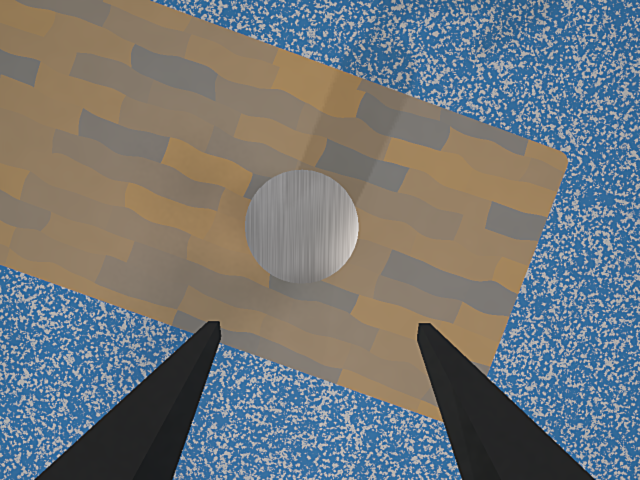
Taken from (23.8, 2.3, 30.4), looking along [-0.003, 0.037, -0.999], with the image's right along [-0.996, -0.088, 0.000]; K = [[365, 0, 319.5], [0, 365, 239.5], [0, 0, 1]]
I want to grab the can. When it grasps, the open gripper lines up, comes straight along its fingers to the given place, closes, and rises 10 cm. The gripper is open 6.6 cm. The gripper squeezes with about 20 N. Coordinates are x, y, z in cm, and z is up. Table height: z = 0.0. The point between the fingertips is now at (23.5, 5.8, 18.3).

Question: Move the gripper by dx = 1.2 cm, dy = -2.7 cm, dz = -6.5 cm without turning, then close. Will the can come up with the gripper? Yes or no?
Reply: Yes
